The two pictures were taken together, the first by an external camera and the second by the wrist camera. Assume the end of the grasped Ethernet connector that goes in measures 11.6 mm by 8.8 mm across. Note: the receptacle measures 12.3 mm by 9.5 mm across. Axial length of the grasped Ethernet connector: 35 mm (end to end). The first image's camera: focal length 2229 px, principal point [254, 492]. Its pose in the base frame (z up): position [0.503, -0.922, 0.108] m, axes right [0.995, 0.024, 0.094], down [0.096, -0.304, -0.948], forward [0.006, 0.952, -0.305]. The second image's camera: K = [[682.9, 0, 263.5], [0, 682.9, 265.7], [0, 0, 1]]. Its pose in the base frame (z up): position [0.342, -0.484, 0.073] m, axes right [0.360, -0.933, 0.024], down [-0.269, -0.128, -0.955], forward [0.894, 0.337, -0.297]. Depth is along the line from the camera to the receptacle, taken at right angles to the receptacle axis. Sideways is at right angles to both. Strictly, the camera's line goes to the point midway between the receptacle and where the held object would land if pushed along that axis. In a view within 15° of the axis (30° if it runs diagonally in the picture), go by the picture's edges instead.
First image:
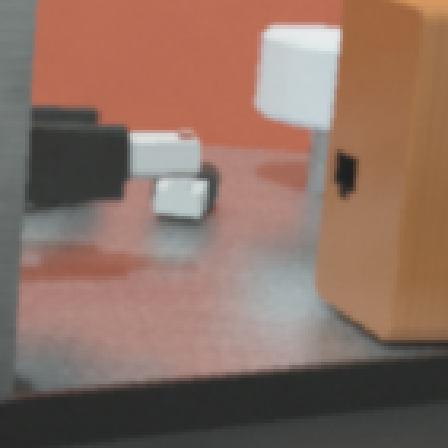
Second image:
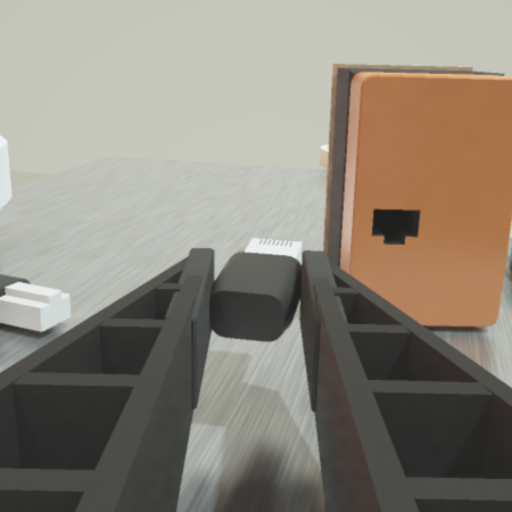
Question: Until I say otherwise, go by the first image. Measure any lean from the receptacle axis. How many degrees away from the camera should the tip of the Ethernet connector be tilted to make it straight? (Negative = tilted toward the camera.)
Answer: 11°
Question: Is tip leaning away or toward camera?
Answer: toward
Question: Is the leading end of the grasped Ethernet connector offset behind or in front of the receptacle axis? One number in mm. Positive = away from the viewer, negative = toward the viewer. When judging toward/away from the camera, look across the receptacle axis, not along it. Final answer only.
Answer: 31.6
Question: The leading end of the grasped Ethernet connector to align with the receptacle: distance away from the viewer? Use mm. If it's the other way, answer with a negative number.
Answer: -31.6
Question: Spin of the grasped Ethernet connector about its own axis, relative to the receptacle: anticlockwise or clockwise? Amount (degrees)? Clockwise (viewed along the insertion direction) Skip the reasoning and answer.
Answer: 0°
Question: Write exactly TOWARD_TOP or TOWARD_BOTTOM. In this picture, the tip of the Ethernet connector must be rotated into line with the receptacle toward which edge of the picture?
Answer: TOWARD_BOTTOM
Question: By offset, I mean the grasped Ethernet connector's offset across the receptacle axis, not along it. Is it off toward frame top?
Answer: Yes
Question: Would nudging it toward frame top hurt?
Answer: Yes
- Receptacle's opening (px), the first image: [345, 171]
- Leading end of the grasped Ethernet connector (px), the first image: [196, 152]
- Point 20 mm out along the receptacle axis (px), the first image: [256, 168]
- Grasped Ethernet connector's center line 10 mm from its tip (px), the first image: [150, 152]
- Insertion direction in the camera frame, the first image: [0.94, -0.02, 0.35]
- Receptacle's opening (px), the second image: [395, 223]
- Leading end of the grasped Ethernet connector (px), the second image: [277, 253]
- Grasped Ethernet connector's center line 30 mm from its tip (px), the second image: [250, 306]
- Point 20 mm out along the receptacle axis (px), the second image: [411, 243]
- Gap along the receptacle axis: 22.5 mm
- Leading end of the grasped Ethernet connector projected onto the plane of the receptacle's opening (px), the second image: [275, 229]
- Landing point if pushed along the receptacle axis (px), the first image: [291, 155]
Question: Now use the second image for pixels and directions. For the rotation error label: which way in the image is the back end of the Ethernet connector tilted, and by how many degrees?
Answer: Left, 11°
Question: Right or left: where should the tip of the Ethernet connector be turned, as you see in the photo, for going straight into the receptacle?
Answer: left
